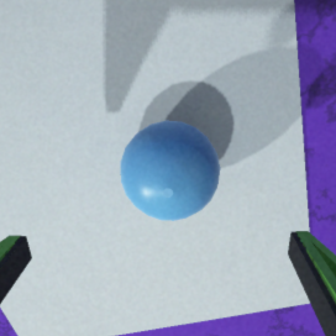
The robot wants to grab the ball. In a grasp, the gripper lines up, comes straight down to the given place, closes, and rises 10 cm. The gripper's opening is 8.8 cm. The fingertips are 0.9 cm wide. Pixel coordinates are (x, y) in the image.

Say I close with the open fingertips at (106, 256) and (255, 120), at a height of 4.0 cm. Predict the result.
It slips out of the fingers as they lift.
